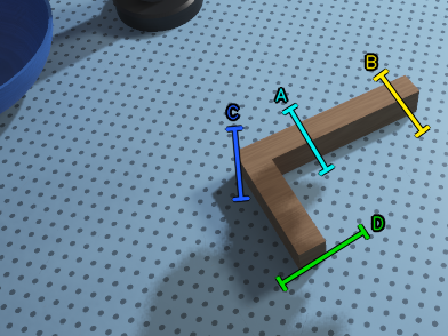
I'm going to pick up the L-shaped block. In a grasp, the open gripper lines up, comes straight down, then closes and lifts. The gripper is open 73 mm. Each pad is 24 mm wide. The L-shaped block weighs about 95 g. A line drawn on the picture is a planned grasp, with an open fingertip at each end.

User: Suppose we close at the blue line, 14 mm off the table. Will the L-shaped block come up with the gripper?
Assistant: No
